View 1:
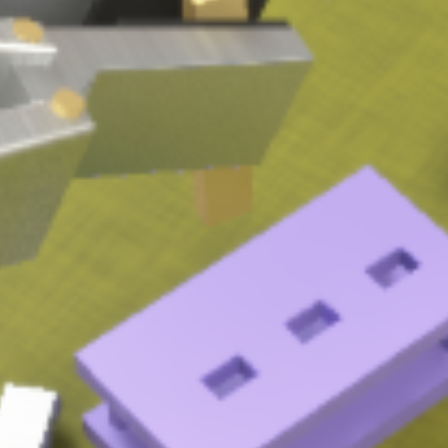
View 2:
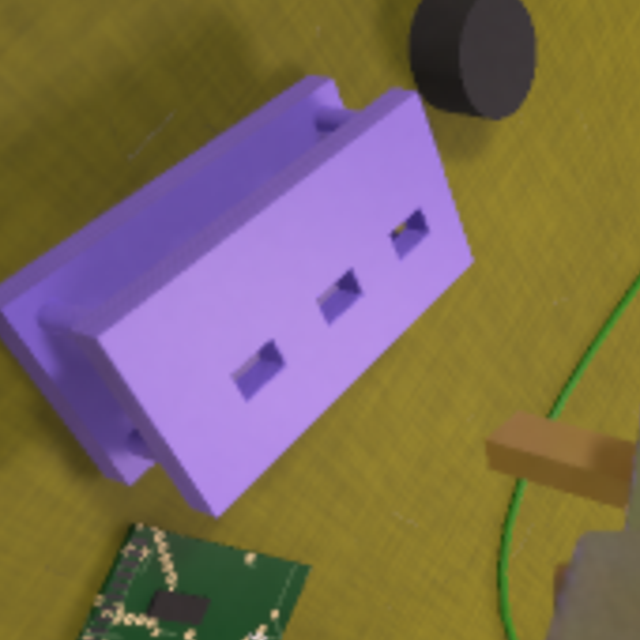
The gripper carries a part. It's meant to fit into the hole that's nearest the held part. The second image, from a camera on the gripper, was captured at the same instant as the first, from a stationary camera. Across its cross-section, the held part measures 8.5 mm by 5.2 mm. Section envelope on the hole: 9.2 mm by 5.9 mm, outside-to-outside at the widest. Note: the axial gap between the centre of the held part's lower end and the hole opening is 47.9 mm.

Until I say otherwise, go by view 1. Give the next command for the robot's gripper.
Turn the part 14° counterclockwise, as seen from its rear end. Then slide it straight in.
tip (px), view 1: (223, 209)
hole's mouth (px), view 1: (229, 376)
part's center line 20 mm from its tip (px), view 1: (220, 130)
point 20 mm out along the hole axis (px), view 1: (226, 310)
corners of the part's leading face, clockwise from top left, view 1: (194, 207), (239, 190), (252, 211), (207, 228)
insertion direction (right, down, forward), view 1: [0.00, 0.62, 0.79]
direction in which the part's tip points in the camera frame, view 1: [0.00, 0.62, 0.79]
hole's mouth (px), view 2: (260, 370)
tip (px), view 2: (503, 439)
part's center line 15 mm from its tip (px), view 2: (590, 464)
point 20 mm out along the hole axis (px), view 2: (355, 398)
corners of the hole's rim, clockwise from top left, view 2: (232, 375), (272, 339), (286, 365), (247, 402)
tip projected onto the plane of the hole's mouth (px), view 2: (261, 369)
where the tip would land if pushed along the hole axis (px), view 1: (230, 375)
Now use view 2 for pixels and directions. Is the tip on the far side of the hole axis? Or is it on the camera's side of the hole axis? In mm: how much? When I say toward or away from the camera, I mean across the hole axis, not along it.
0.1 mm to the far side
